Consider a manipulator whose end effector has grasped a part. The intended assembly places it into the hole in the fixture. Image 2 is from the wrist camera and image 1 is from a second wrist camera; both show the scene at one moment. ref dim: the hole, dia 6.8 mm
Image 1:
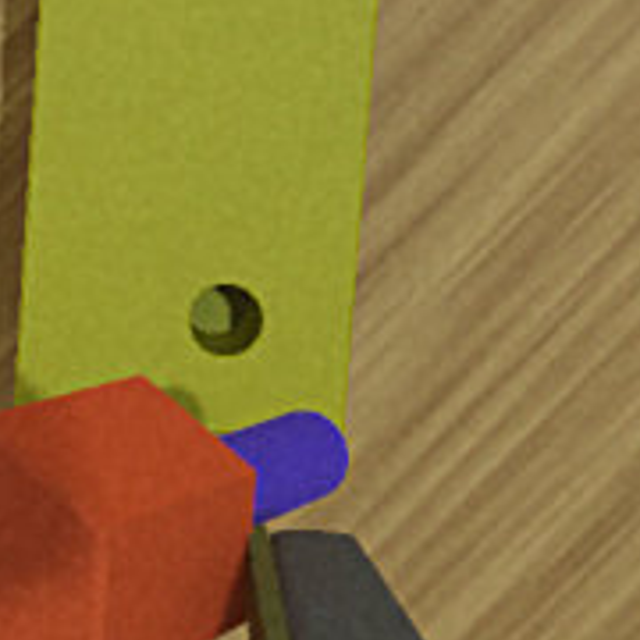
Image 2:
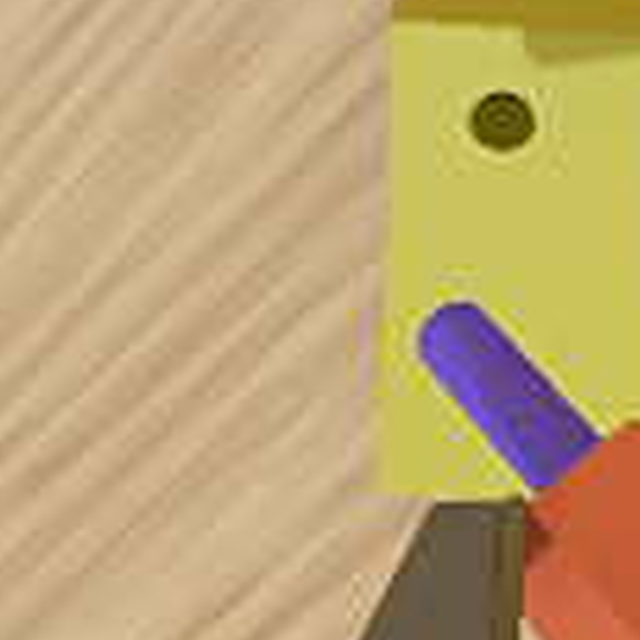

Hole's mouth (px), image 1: (226, 320)
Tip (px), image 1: (306, 454)
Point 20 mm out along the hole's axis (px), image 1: (244, 359)
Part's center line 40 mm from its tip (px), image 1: (18, 567)
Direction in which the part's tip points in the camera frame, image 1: [0.50, -0.05, 0.86]
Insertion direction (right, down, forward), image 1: [0.00, -0.10, 0.99]
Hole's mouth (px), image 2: (502, 122)
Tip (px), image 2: (452, 335)
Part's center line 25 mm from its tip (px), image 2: (608, 512)
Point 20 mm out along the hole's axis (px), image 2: (494, 217)
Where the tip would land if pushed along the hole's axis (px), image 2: (479, 100)
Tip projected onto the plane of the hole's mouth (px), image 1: (251, 347)
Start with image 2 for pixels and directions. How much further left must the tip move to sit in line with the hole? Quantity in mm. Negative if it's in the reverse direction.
-3
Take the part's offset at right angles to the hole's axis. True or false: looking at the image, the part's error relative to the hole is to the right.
False
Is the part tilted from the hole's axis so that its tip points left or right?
Left
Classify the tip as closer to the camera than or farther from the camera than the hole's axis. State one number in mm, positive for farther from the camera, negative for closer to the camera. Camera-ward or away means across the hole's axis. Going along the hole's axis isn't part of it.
-2
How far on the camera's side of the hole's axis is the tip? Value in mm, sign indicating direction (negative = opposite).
2
